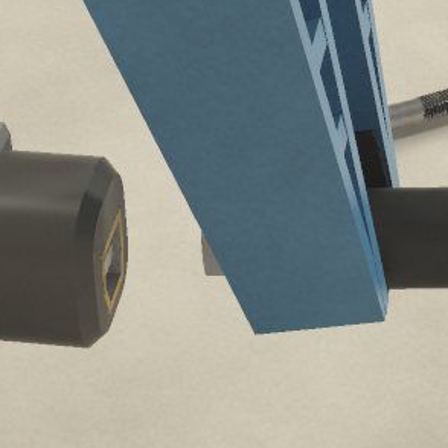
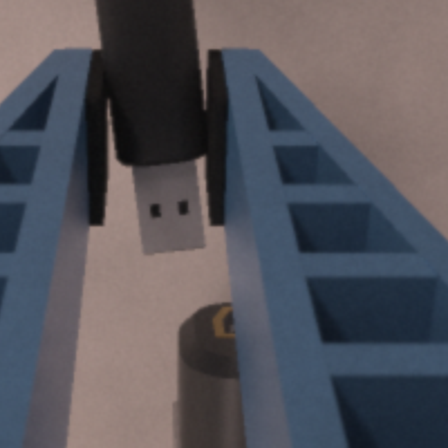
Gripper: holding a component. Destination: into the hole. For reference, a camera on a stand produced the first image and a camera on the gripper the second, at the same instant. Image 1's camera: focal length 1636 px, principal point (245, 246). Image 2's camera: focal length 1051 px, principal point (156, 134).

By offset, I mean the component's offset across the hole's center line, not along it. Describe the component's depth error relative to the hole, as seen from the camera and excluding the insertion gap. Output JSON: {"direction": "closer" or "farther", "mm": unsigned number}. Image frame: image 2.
{"direction": "farther", "mm": 2.5}

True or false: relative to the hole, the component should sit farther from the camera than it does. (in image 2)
False

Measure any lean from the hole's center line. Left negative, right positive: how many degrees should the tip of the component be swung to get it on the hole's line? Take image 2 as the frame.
-6°

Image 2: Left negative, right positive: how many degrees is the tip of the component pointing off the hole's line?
6°
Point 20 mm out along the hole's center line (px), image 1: (269, 276)
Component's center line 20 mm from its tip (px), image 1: (356, 239)
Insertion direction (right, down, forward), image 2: [0.00, 0.98, 0.20]
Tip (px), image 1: (204, 241)
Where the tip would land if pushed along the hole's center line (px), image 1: (132, 235)

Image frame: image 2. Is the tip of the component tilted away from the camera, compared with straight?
Yes

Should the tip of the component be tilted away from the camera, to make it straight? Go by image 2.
No
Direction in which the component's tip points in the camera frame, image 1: [-1.00, 0.01, 0.07]
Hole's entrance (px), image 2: (255, 321)
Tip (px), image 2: (174, 242)
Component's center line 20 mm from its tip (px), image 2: (155, 92)
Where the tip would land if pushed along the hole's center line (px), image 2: (174, 313)
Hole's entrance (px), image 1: (113, 263)
